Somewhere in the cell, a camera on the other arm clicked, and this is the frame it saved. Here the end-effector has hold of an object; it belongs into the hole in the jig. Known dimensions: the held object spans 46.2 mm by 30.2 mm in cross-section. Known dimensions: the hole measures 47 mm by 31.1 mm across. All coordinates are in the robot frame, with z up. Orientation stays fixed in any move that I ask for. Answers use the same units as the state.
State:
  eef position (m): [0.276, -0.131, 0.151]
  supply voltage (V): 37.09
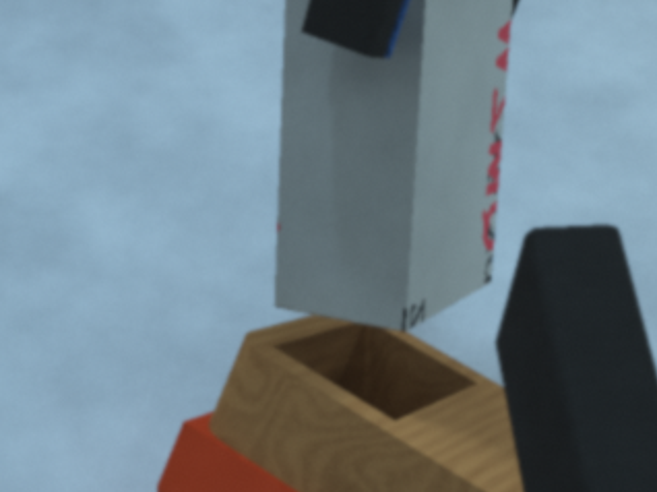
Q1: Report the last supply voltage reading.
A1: 37.09 V
